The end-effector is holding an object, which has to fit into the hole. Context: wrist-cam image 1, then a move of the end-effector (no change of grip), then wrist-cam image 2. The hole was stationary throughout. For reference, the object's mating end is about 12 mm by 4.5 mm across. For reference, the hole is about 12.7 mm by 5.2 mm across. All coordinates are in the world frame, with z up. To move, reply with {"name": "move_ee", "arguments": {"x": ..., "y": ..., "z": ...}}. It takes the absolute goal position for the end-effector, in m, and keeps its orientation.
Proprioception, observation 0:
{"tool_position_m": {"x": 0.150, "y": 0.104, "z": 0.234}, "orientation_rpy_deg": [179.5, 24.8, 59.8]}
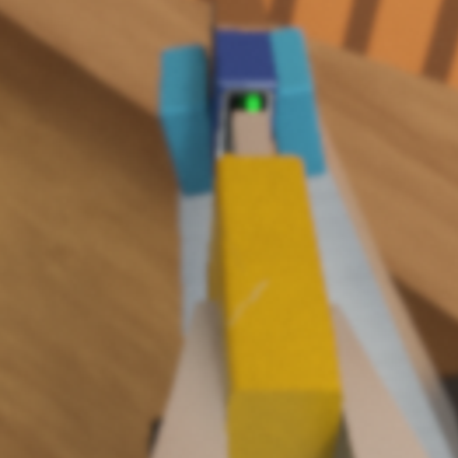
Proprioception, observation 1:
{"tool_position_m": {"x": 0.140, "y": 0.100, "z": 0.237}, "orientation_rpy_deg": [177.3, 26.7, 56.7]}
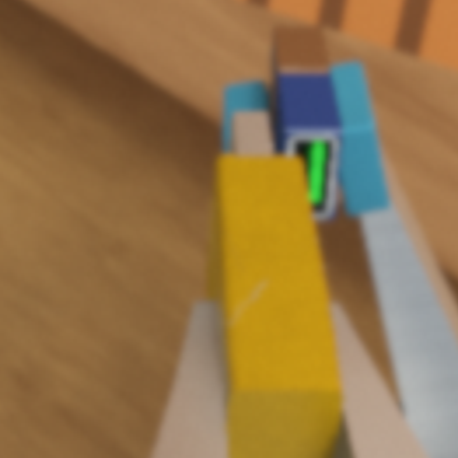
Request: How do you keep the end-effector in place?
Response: {"name": "move_ee", "arguments": {"x": 0.140, "y": 0.100, "z": 0.237}}

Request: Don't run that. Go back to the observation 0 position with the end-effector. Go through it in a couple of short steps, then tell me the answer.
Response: Now at {"x": 0.140, "y": 0.100, "z": 0.237}
Move by {"x": 0.010, "y": 0.004, "z": -0.003}
x: 0.140 + 0.010 = 0.150
y: 0.100 + 0.004 = 0.104
z: 0.237 - 0.003 = 0.234
Answer: {"name": "move_ee", "arguments": {"x": 0.150, "y": 0.104, "z": 0.234}}
